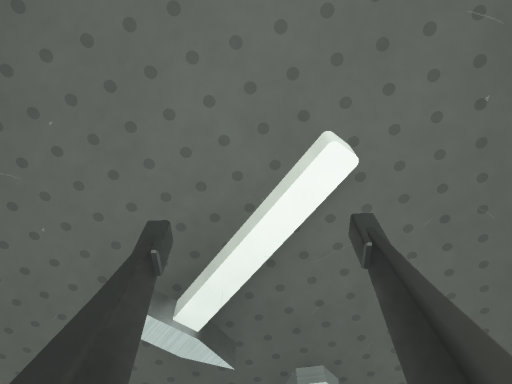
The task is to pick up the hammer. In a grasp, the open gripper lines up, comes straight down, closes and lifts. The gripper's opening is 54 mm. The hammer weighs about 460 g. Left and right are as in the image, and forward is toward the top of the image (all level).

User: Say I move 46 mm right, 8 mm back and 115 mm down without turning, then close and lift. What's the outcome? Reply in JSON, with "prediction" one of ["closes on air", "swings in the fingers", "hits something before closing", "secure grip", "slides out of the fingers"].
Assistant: {"prediction": "slides out of the fingers"}

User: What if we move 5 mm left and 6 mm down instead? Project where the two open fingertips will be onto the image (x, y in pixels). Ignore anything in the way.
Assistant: (160, 221) and (329, 215)

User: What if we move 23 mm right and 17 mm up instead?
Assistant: (245, 268) and (451, 261)

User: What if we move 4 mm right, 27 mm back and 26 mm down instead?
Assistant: (201, 248) and (334, 244)

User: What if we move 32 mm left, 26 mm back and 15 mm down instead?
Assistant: (102, 265) and (245, 260)
